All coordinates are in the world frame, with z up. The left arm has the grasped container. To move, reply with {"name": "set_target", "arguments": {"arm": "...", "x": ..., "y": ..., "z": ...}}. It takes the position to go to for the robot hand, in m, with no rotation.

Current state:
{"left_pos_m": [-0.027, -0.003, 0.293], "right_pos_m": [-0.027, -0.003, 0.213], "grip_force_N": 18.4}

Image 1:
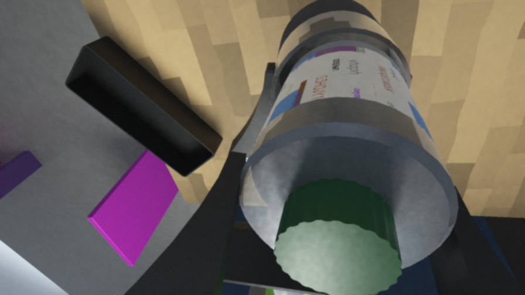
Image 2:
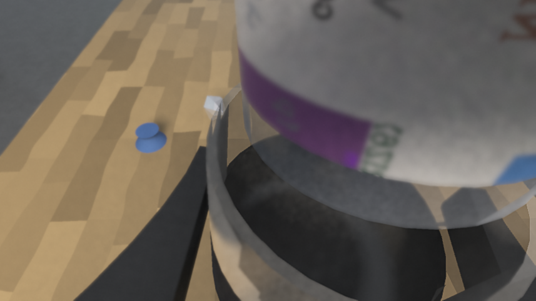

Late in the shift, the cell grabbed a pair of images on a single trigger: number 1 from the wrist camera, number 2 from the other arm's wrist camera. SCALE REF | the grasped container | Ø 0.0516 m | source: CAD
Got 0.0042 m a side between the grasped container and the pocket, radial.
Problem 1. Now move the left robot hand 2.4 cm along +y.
{"name": "set_target", "arguments": {"arm": "left", "x": -0.027, "y": 0.021, "z": 0.293}}
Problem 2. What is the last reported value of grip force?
18.4 N
